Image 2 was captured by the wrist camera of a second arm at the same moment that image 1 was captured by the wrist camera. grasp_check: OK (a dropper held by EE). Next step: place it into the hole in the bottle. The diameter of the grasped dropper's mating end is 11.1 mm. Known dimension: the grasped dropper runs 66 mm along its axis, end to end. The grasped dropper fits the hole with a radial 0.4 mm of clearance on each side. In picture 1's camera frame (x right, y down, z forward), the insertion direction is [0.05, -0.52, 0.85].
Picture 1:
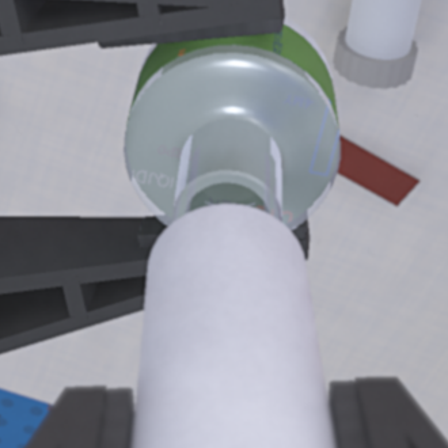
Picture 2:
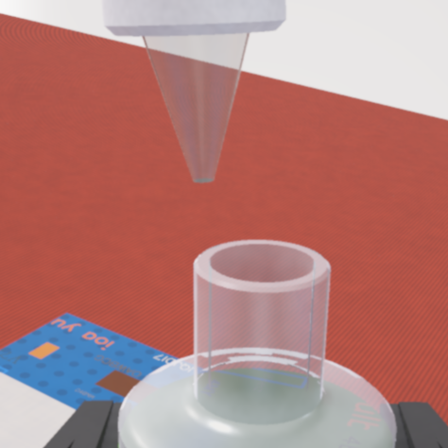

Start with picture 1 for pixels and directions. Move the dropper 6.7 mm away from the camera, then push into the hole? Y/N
No. Swing the dropper's back end 3° left and 4° away from the camera, pivoting on its tip. Then make that move, and slide it straight in.

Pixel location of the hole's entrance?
[227, 220]

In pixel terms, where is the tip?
[224, 211]

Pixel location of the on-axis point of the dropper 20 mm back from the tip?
[227, 291]

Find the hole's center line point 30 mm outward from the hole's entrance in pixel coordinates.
[218, 353]

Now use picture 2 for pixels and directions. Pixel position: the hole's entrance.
[262, 261]

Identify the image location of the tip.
[203, 180]

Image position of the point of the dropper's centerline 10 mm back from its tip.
[198, 85]

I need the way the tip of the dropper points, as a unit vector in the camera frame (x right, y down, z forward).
[0.03, 0.95, 0.32]

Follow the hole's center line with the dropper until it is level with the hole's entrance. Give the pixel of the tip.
[203, 257]

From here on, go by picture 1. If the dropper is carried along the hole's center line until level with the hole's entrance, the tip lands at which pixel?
[227, 177]
